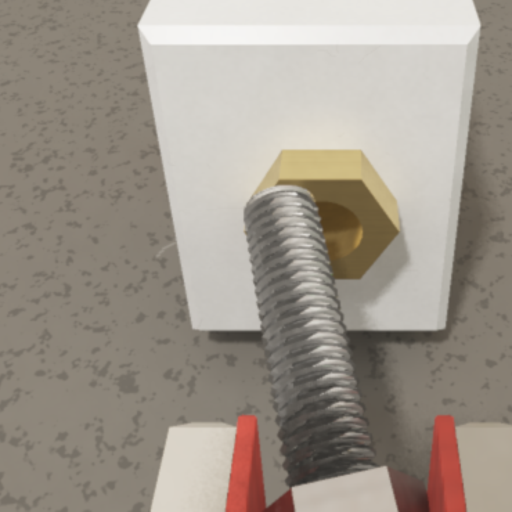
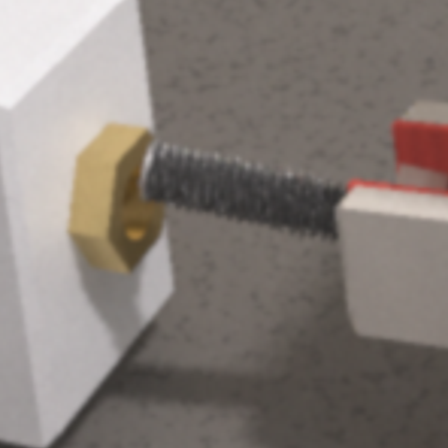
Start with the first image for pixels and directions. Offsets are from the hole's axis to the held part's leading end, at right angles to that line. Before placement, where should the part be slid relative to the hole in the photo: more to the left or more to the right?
It should be slid more to the right.
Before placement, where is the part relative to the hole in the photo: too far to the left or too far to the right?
It's too far to the left.
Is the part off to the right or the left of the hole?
It's off to the left.
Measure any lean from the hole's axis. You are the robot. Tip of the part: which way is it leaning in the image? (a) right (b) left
b
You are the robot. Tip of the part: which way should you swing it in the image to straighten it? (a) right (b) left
a
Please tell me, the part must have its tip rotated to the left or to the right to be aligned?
To the right.
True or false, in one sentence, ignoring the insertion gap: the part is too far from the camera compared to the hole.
False, it is not too far from the camera.
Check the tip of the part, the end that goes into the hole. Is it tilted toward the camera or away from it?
Toward the camera
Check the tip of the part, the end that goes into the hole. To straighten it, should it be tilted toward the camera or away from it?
Away from it
